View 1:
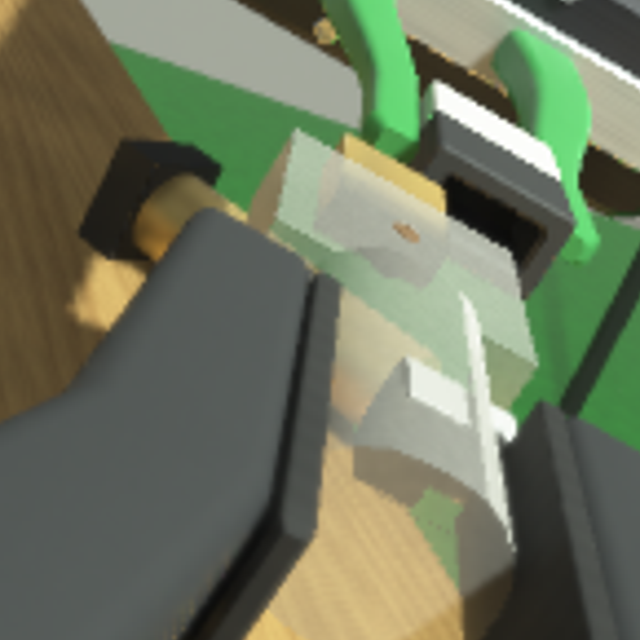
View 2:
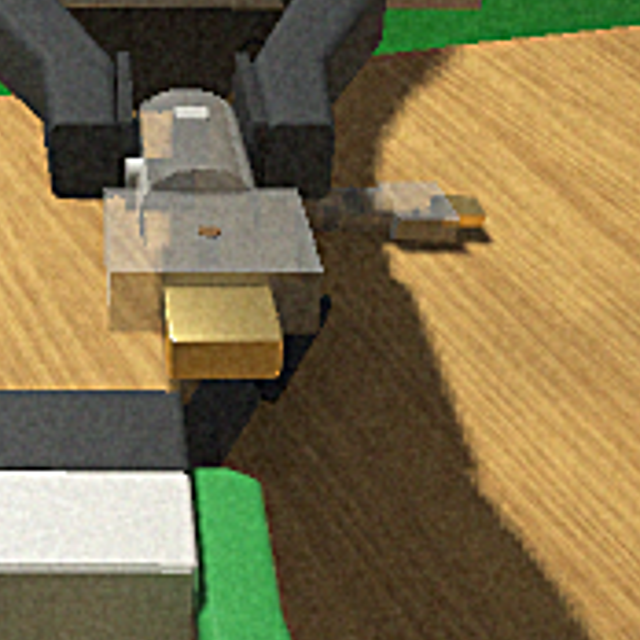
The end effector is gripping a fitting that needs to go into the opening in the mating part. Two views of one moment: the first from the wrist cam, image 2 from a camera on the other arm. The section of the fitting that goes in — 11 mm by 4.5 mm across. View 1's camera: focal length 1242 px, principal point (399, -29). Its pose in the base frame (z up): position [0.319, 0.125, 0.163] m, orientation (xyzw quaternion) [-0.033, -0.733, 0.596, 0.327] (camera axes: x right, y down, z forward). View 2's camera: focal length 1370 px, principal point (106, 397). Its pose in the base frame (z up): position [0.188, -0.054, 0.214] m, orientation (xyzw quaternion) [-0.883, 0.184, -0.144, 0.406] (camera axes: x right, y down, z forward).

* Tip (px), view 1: (382, 178)
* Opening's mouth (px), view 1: (483, 224)
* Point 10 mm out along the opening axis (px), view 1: (490, 264)
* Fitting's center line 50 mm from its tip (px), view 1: (381, 507)
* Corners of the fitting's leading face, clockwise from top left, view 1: (347, 132), (441, 187), (417, 223), (323, 169)
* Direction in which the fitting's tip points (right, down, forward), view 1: [-0.01, -0.20, 0.98]
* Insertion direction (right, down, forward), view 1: [0.00, -0.19, 0.98]
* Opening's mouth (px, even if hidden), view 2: (85, 436)
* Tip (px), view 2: (225, 359)
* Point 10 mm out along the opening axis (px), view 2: (85, 376)
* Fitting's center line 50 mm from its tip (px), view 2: (187, 148)
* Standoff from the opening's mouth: 10.0 mm
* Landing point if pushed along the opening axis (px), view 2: (234, 419)
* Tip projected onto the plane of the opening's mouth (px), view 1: (384, 144)
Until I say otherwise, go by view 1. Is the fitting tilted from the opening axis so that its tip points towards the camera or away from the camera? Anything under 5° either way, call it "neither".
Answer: neither
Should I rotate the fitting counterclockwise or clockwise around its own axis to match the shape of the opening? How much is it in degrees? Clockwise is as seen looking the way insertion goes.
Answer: Counterclockwise, 0.3°
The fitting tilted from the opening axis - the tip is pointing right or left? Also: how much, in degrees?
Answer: Left, 0.6°
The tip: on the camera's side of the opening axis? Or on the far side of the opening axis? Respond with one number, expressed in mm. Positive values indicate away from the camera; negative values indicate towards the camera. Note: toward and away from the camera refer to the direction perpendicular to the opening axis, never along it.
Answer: -9.5
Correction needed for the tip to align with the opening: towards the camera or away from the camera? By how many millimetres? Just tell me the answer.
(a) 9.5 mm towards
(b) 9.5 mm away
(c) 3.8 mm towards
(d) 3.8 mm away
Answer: b
